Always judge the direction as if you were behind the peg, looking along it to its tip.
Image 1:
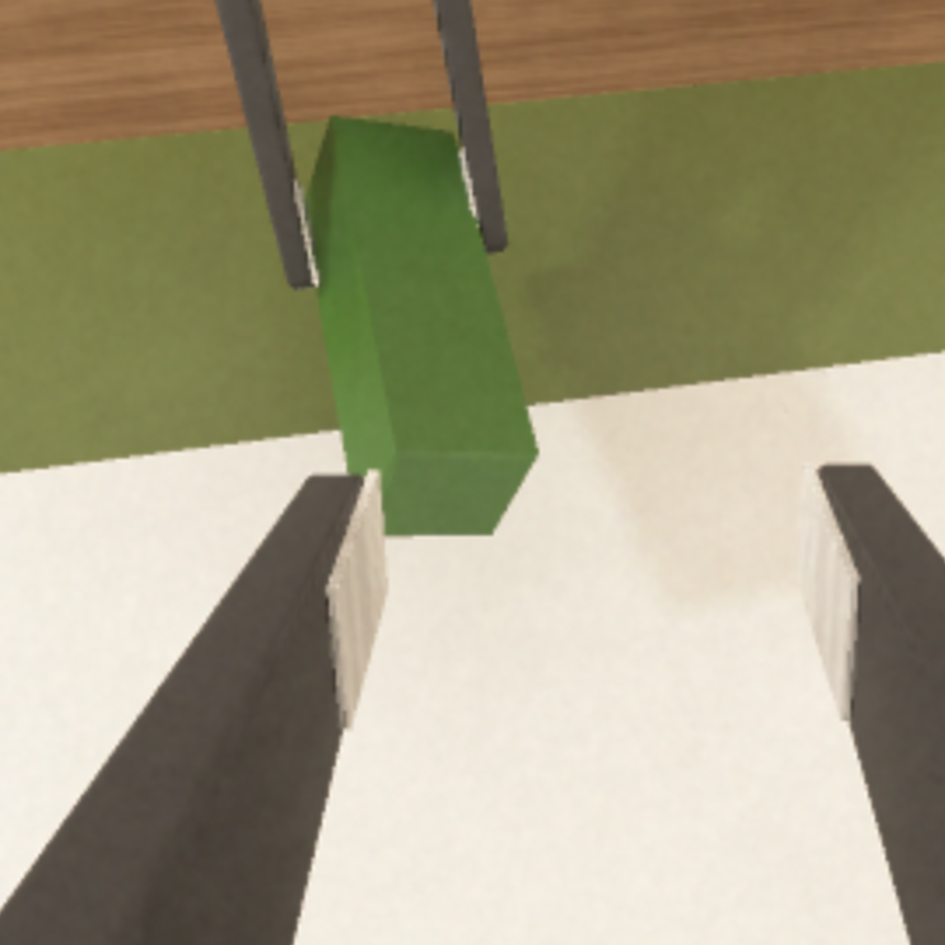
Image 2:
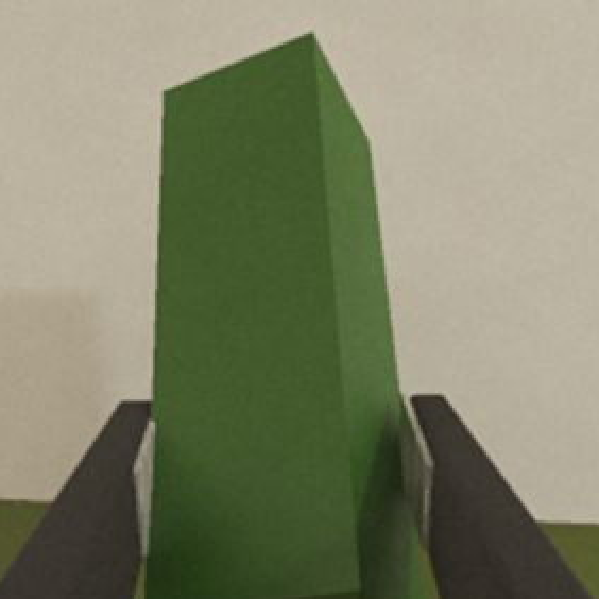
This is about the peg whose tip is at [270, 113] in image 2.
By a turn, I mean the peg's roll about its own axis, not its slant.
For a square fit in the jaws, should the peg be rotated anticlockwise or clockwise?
clockwise
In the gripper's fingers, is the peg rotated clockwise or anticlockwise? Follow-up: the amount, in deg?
anticlockwise, 24.0 degrees
